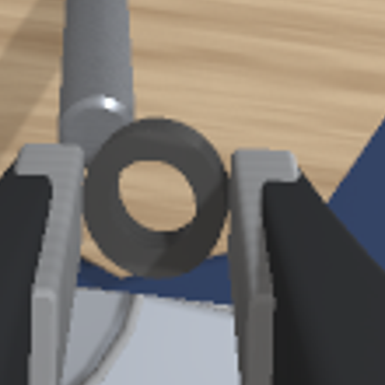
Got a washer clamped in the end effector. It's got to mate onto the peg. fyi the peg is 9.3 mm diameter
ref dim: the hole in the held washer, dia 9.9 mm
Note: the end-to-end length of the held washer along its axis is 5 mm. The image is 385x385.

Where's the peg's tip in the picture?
(96, 137)

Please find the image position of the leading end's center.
(160, 188)

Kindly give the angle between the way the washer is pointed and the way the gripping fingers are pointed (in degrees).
11°

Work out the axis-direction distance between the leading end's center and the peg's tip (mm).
2.5 mm

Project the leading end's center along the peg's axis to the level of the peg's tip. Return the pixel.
(159, 176)

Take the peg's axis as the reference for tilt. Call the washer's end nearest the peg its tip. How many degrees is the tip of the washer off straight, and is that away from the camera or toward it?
10°, away from the camera

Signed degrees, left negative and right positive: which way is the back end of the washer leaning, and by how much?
-14°

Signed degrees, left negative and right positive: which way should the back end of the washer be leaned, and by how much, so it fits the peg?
+14°

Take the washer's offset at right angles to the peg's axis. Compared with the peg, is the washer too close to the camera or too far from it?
Too far

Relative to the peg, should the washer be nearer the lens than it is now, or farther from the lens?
Nearer
